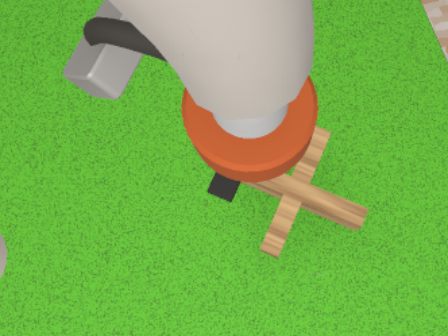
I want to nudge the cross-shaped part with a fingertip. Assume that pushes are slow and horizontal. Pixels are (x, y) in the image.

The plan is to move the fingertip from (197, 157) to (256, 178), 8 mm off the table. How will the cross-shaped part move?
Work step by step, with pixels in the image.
In the image, it goes mostly right.
The center of mass is at (295, 192).
The push's line passes through the center of mass.
Pushing right, through the center of mass, slides it with almost no turn.
Answer: It slides along with almost no turn.
